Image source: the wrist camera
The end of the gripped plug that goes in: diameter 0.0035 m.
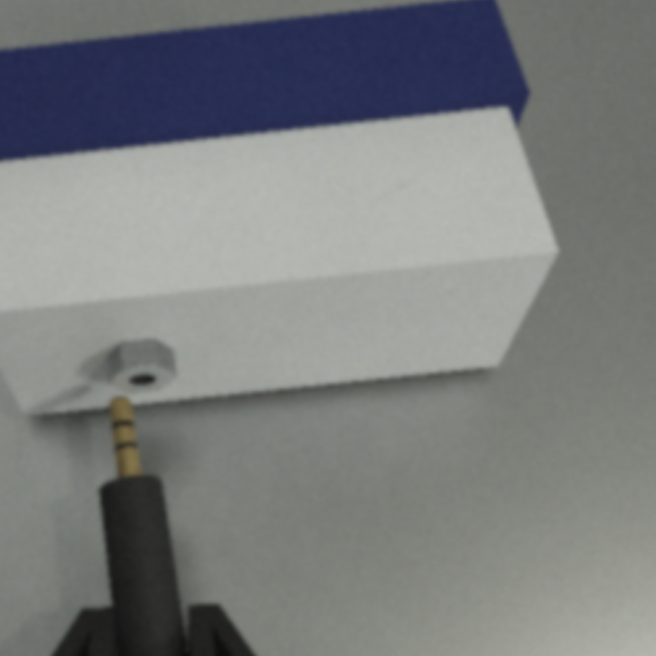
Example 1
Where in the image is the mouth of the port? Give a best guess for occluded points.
[142, 379]

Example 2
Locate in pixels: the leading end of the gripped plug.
[119, 399]

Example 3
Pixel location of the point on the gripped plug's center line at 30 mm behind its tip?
[145, 597]

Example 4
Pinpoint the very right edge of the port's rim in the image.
[156, 378]

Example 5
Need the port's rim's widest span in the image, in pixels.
28 px

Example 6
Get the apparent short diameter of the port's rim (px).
12 px

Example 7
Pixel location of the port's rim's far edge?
[142, 385]

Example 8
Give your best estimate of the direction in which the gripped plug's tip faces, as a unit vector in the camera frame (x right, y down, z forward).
[-0.15, -0.84, 0.52]

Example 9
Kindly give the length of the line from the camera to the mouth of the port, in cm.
14.4 cm

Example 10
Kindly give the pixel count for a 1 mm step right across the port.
6.7

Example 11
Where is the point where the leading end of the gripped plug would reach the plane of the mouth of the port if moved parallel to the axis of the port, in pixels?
[119, 397]

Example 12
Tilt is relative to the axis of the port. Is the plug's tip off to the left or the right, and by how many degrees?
The left, 4°

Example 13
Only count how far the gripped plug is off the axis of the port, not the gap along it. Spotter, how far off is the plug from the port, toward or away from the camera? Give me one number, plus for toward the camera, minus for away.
-5.9 mm

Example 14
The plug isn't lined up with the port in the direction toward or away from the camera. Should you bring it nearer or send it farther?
Nearer
